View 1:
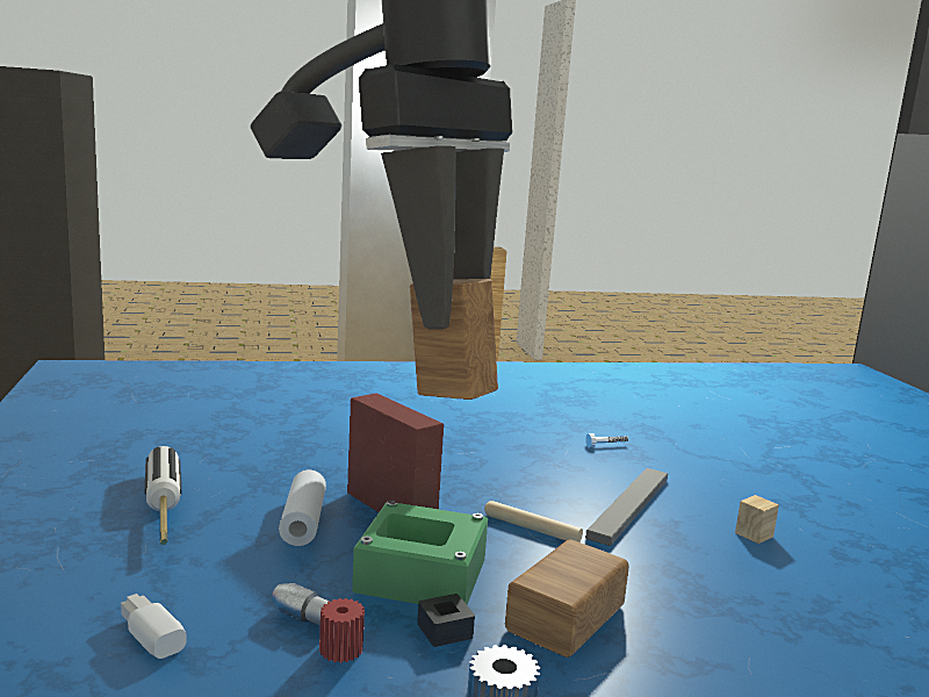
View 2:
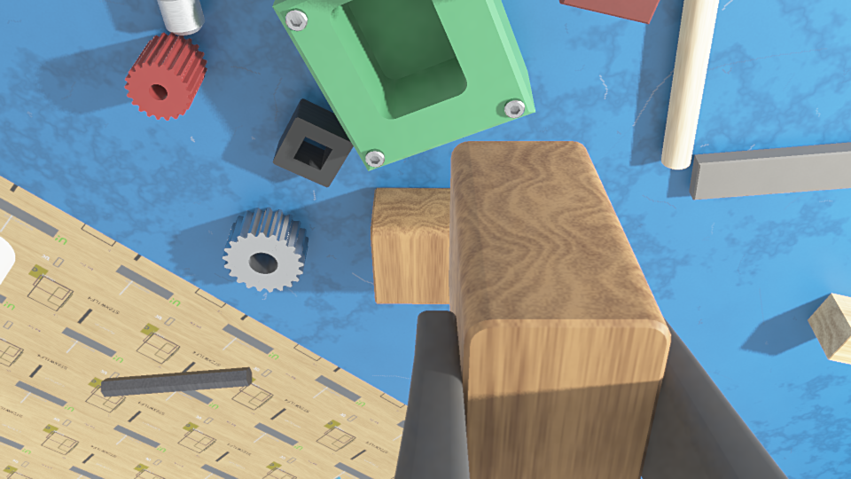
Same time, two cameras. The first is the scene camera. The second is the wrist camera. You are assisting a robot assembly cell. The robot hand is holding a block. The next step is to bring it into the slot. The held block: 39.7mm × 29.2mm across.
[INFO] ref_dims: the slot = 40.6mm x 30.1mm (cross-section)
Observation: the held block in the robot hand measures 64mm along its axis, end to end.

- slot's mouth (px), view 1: [415, 529]
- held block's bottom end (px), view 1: [457, 392]
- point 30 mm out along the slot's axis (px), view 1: [418, 480]
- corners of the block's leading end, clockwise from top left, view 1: [416, 395], [445, 385], [498, 389], [471, 400]
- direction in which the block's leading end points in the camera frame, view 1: [0.06, 0.99, 0.15]
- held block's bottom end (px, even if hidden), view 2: [514, 221]
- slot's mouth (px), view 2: [400, 52]
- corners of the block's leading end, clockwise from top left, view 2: [454, 143], [584, 143], [567, 290], [451, 290]
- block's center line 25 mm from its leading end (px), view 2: [527, 283]
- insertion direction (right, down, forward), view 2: [0.01, -0.65, 0.76]
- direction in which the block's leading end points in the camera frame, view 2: [0.00, -0.51, 0.86]
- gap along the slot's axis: 76.3 mm
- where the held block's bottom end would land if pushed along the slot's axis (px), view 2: [494, 62]
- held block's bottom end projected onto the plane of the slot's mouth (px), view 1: [449, 514]
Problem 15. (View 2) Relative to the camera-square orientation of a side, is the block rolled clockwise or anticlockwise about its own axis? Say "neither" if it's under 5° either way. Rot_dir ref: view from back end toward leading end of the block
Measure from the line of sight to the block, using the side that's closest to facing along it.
clockwise
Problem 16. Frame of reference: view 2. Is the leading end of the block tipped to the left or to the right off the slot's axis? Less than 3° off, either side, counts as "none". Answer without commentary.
none
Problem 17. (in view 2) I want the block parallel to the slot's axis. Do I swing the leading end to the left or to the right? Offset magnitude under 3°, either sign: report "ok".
ok
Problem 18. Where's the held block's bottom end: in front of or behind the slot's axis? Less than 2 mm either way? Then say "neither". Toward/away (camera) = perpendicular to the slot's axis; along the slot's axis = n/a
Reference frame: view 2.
behind
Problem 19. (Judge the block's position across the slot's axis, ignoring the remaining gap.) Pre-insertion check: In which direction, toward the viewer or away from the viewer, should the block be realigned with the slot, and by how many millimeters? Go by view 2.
Toward the viewer, 4.3 mm
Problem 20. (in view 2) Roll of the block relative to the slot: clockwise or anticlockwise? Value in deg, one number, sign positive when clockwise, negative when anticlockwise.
23
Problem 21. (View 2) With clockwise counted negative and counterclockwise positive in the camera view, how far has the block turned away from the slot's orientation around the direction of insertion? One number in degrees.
-23°
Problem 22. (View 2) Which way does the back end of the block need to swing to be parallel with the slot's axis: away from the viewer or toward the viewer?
away
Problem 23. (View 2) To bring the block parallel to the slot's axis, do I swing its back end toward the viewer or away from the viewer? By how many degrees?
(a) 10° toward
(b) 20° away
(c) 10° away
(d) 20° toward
c
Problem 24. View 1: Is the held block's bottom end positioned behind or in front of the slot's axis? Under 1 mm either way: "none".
behind
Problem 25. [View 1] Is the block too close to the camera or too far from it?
Too far
